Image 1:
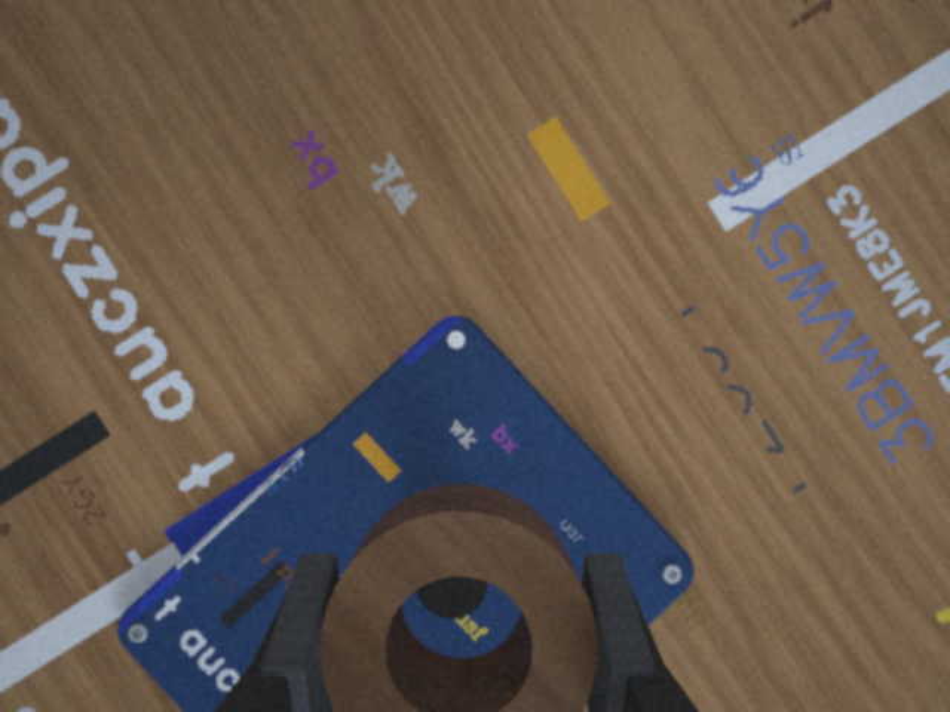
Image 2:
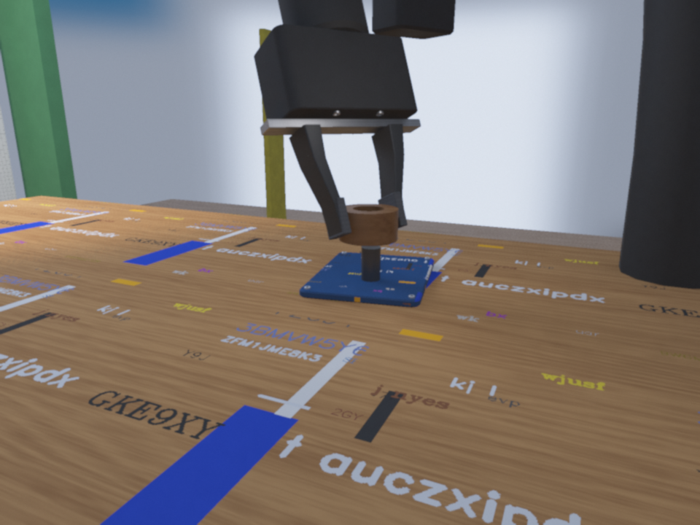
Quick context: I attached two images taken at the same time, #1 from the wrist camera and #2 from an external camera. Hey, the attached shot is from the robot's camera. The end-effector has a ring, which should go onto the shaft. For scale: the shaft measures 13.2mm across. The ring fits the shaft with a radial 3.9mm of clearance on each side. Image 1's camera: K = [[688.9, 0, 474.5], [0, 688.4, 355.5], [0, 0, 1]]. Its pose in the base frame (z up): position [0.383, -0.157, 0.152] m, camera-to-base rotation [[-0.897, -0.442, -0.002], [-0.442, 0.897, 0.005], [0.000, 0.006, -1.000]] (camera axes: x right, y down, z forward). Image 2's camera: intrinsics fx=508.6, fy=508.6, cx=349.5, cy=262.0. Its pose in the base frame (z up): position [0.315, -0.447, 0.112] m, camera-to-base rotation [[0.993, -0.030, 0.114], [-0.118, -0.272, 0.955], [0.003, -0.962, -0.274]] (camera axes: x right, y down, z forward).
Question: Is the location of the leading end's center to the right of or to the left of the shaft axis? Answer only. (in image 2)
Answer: left
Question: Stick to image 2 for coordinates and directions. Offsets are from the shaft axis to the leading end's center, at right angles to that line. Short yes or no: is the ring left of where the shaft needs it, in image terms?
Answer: Yes
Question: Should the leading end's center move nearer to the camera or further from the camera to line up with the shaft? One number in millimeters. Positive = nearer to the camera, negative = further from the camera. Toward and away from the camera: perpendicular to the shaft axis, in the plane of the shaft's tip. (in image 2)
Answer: -1
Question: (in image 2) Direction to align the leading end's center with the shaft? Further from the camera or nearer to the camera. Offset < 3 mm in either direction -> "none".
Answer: none
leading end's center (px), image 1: [461, 597]
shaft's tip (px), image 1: [451, 582]
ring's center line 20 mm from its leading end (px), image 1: [459, 647]
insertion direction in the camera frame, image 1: [0.00, -0.01, 1.00]
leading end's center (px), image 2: [368, 239]
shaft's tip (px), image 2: [371, 246]
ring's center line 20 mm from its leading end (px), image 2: [368, 209]
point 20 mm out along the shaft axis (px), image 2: [371, 217]
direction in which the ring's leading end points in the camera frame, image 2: [0.00, 0.96, 0.27]
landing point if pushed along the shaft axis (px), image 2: [368, 247]
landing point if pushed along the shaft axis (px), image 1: [462, 586]
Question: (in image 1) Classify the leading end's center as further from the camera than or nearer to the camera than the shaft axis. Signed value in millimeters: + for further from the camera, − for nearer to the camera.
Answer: +1
